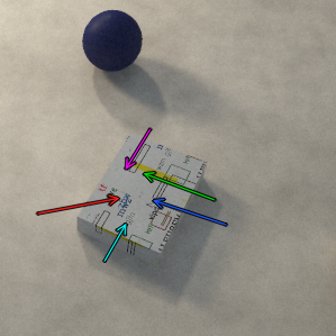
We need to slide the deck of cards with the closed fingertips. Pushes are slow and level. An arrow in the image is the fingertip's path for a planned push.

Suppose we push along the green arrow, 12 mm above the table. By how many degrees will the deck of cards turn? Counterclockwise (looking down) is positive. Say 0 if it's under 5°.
38
